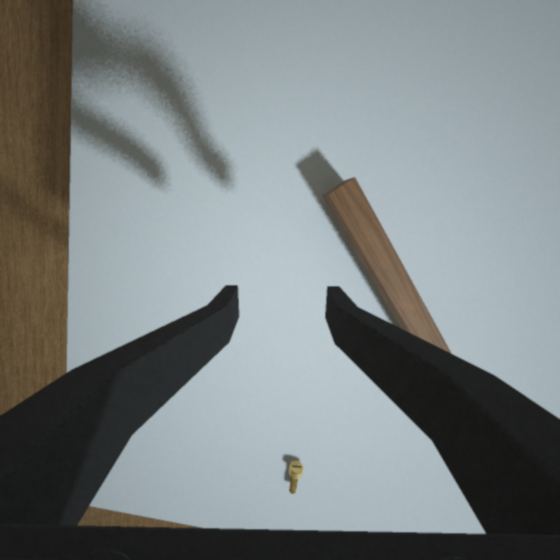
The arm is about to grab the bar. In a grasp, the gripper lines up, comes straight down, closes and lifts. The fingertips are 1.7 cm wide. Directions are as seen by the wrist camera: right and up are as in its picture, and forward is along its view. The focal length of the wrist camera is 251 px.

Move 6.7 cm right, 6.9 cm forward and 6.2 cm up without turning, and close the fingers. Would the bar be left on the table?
Yes.
